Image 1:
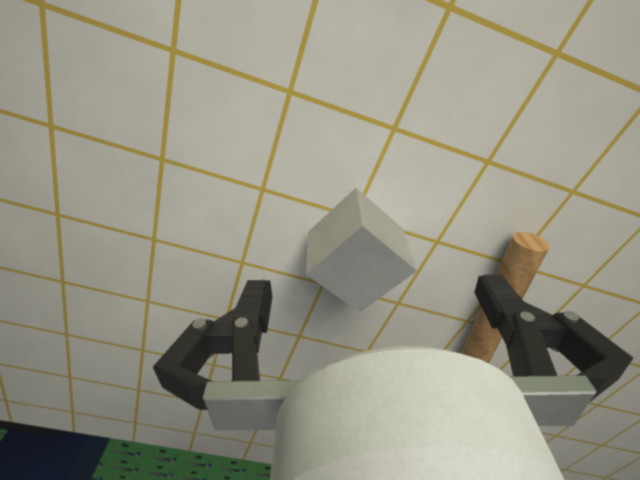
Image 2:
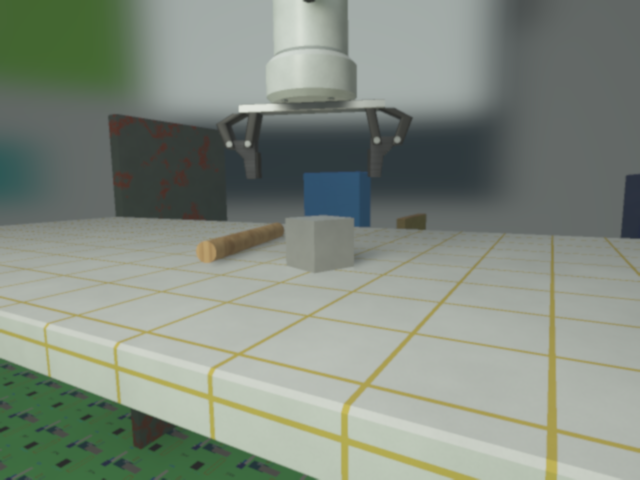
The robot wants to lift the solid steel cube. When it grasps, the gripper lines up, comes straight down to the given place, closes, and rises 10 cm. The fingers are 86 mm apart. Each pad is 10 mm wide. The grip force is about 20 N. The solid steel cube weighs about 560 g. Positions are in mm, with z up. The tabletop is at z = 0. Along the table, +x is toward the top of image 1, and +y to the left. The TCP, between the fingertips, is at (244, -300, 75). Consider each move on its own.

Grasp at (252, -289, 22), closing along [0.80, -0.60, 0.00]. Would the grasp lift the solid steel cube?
No

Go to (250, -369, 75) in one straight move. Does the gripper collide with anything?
No.

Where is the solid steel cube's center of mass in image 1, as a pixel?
(358, 249)
